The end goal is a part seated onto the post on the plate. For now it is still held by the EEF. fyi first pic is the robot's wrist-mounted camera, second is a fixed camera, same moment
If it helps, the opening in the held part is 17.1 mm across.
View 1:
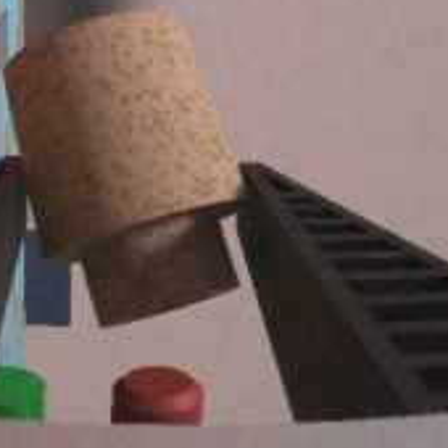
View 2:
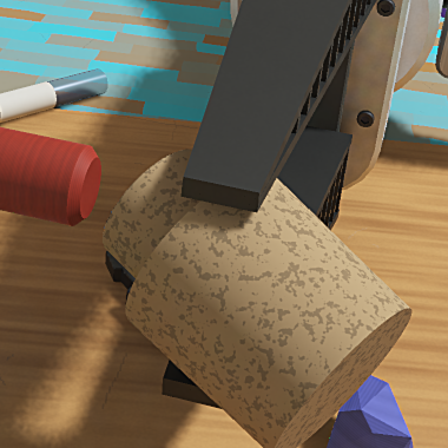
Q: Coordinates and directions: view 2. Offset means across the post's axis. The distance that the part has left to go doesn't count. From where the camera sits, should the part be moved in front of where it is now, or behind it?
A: behind
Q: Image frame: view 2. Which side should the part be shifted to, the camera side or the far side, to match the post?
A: The far side, 3 mm.
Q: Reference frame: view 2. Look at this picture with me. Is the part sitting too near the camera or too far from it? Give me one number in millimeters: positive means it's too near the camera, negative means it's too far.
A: +3 mm
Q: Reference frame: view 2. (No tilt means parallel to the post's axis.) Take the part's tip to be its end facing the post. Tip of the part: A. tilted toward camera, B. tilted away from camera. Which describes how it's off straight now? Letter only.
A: B
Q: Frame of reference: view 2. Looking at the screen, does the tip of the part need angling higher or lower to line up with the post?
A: Lower
